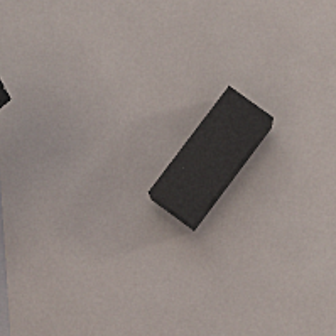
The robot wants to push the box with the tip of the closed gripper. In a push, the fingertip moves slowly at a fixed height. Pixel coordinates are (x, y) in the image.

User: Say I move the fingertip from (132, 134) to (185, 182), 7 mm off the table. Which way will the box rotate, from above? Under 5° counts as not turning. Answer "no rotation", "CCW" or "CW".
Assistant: CCW
